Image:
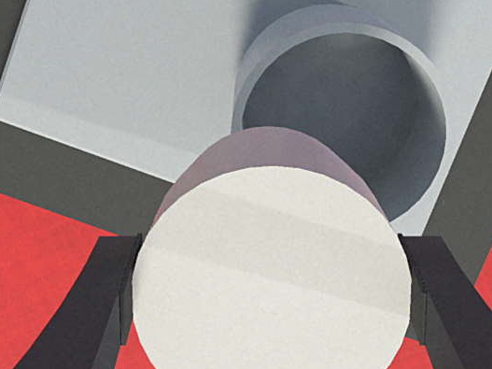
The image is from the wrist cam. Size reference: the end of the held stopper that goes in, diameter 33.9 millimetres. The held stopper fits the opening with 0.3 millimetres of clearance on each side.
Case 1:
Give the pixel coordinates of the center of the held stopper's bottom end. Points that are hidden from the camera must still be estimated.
(267, 213)

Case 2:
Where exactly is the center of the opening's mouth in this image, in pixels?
(343, 135)

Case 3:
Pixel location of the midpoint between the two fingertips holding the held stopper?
(269, 256)

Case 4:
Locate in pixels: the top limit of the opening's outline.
(345, 32)

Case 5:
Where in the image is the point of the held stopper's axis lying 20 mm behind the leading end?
(270, 265)

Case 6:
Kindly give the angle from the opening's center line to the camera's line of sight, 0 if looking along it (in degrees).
13 deg

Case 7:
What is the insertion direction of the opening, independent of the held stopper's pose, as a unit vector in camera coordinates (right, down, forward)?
[0.00, -0.20, 0.98]

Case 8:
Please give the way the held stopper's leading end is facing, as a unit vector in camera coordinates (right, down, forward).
[0.00, -0.27, 0.96]

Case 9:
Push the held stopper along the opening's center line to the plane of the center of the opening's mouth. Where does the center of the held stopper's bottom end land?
(266, 190)

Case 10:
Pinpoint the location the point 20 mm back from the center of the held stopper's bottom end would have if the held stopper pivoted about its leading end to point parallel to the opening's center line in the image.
(270, 255)

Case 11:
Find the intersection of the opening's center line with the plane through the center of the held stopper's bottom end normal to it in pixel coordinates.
(351, 154)

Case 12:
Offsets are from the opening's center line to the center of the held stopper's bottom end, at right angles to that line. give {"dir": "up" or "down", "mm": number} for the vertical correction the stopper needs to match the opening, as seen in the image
{"dir": "up", "mm": 9.6}

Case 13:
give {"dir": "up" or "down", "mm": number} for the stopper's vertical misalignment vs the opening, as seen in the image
{"dir": "down", "mm": 9.6}

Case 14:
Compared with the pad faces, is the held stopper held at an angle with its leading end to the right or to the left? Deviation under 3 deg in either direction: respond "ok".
ok

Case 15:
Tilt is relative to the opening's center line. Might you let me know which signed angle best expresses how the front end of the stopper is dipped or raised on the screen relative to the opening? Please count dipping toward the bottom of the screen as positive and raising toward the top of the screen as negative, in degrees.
-4°

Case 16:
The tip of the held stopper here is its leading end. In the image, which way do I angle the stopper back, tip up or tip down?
Tip down
